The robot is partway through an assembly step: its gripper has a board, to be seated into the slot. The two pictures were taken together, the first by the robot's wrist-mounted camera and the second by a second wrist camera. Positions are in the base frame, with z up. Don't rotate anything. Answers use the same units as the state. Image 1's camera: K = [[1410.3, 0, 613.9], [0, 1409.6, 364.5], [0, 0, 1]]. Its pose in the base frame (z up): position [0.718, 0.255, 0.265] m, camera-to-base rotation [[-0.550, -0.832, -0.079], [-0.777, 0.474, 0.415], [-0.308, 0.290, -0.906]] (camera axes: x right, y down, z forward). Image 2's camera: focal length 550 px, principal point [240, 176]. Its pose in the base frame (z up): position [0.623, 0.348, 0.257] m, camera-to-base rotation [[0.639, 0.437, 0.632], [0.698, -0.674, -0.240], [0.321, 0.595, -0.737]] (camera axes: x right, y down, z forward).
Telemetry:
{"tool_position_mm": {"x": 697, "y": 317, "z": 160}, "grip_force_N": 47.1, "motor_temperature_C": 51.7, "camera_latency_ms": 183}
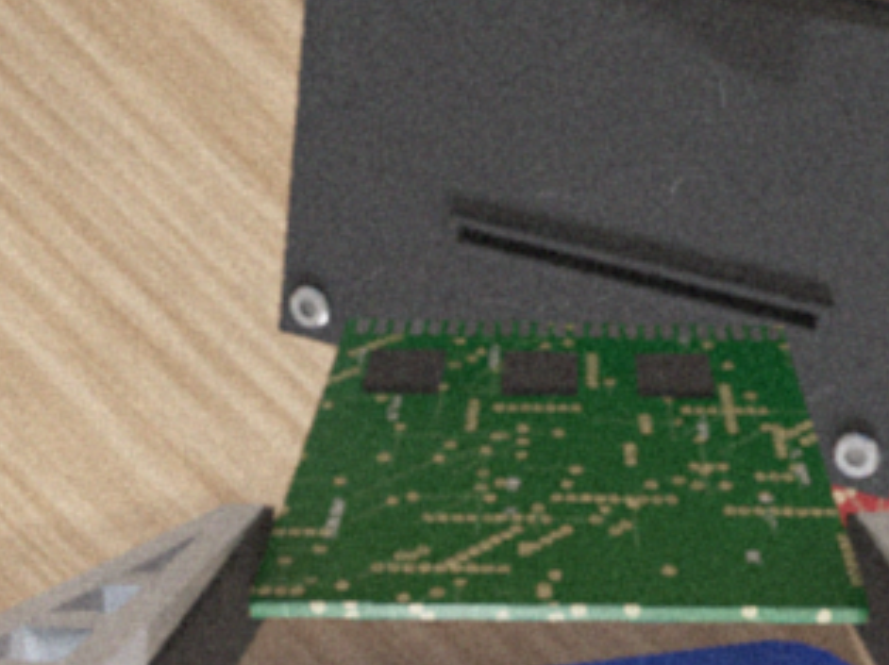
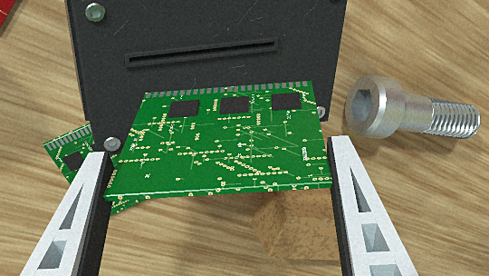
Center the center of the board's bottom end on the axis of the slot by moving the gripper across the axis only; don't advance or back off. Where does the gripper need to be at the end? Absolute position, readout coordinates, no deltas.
{"x": 697, "y": 317, "z": 160}
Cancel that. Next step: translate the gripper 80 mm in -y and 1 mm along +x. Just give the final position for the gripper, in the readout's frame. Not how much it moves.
{"x": 698, "y": 237, "z": 160}
